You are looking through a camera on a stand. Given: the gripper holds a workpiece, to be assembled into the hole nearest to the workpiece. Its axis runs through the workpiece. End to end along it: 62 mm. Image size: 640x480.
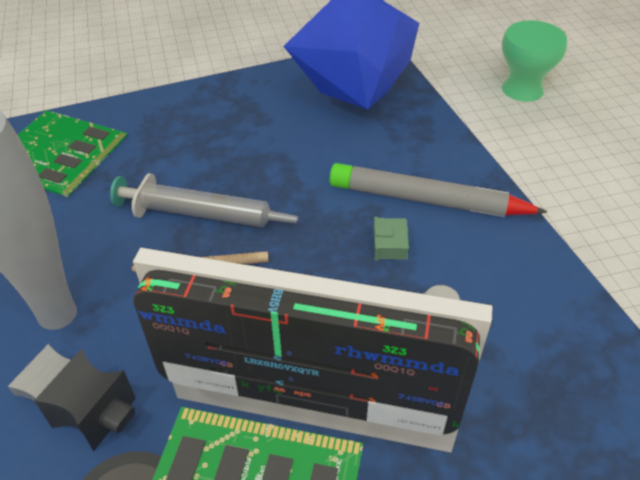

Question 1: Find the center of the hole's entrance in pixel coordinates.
(289, 360)

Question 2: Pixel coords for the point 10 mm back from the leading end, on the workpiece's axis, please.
(262, 454)

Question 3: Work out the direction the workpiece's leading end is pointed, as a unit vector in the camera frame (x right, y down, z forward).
[0.21, -0.72, 0.66]

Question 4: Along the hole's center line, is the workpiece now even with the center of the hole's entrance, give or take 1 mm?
No

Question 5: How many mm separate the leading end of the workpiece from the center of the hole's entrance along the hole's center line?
25 mm

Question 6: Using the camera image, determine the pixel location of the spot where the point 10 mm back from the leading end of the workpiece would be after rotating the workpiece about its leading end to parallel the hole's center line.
(262, 454)

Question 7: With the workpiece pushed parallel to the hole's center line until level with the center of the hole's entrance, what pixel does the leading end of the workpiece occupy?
(289, 359)

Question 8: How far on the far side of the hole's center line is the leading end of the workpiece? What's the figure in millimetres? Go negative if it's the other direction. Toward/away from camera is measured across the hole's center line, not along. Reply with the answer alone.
-1

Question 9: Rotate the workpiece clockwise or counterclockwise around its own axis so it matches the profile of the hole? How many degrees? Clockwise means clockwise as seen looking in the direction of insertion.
0.0°
